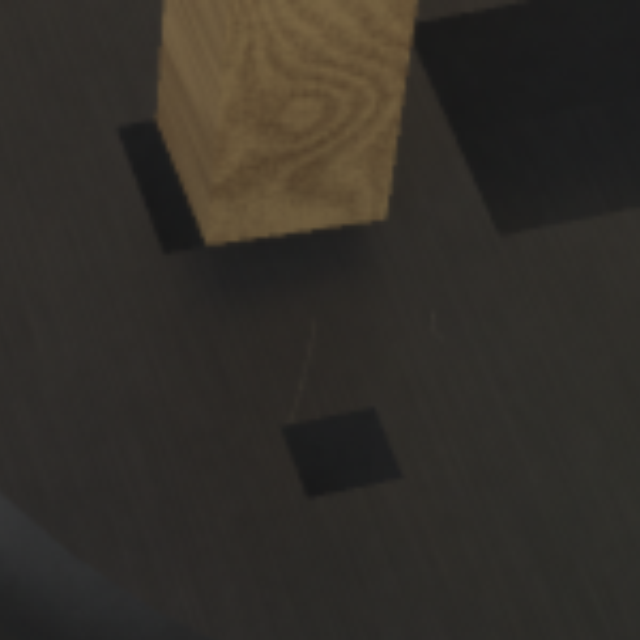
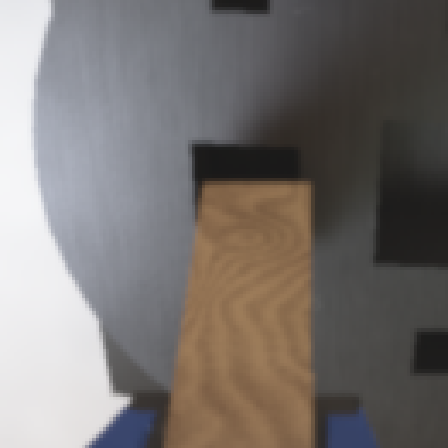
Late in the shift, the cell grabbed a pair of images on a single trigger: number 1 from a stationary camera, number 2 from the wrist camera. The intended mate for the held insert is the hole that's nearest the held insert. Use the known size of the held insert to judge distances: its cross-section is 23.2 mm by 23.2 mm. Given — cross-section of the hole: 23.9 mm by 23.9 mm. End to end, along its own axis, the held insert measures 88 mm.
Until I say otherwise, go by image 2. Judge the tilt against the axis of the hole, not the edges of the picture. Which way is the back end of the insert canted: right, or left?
It's canted right.
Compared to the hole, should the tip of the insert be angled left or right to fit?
Right.
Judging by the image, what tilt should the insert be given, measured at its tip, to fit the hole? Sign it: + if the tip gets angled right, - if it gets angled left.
5°
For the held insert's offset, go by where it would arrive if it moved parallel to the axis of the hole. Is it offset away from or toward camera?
Away
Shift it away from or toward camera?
Toward
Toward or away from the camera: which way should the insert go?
Toward the camera
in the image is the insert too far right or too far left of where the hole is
too far right
